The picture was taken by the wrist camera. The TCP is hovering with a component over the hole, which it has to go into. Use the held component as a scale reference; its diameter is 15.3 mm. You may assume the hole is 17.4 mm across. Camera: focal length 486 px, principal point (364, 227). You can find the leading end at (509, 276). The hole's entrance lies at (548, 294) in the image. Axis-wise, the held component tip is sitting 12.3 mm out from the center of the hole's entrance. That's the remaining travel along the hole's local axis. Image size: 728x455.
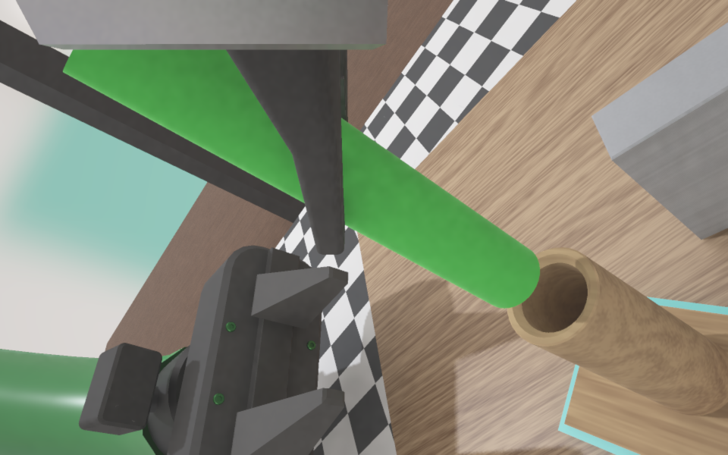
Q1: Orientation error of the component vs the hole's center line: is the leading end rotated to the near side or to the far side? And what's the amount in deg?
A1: Far side, 4°

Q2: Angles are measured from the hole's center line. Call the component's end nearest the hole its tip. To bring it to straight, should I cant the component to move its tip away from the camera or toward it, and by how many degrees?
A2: Tip toward the camera, 4°
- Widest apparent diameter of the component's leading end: 67 px
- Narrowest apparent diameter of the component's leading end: 53 px

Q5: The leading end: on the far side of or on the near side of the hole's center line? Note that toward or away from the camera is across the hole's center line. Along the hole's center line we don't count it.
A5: Far side

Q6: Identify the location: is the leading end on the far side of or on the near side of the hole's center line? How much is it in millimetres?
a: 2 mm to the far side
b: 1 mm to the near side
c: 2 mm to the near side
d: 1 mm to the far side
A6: a
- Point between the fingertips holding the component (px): (334, 197)
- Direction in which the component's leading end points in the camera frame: [0.73, 0.41, 0.54]
